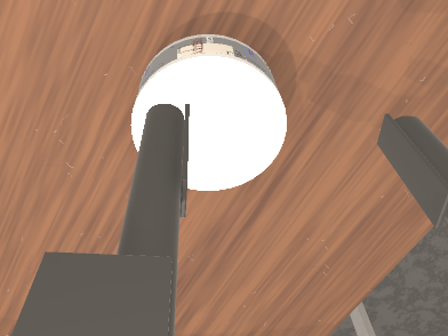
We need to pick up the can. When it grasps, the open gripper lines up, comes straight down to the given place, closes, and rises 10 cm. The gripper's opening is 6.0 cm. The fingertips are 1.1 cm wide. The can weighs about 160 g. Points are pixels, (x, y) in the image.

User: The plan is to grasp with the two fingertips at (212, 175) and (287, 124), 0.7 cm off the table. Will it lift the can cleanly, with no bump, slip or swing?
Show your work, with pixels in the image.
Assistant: Way in: clear.
The fingers overlap it by 2.8 cm from their tips.
They meet a corner or a slope.
That's too steep for friction to hold.
Answer: No.
